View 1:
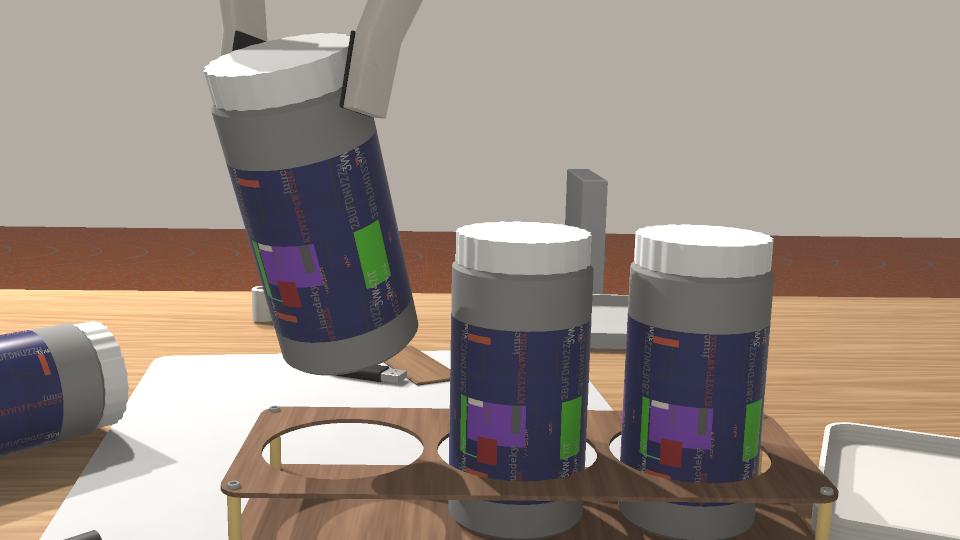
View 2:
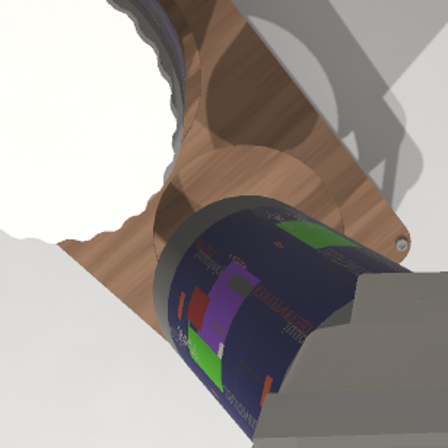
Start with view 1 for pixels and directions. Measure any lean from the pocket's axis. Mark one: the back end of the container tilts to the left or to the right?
left

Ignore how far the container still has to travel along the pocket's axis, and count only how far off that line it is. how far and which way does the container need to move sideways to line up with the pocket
3 mm left

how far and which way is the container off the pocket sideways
3 mm right

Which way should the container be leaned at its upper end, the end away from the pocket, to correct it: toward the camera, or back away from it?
Back away from it

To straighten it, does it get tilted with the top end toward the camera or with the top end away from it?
Top away

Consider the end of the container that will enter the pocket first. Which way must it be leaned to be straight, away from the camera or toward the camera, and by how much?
Toward the camera, 13°

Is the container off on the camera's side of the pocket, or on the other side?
the other side
